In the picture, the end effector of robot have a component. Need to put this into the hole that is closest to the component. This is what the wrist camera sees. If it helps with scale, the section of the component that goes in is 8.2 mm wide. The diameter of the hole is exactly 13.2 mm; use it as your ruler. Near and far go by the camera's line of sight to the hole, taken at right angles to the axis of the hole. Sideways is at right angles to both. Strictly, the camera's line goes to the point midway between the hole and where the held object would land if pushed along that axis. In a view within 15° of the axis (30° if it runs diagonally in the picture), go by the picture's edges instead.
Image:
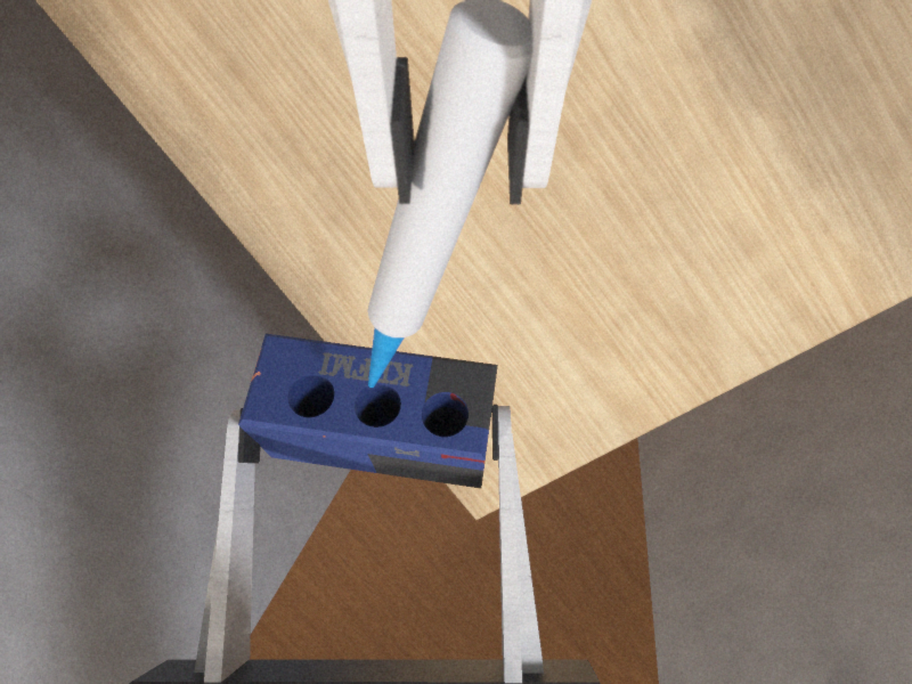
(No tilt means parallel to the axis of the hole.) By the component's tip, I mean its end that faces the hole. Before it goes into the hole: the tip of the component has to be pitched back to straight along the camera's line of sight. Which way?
Away from the lens
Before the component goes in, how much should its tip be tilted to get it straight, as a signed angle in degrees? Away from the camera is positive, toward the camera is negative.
+1.7°
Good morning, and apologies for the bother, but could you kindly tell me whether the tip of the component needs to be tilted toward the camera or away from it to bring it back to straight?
Away
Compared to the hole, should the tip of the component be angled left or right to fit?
Right.
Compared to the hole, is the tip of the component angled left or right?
Left.
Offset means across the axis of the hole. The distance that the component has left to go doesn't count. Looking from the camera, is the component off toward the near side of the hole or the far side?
Near side
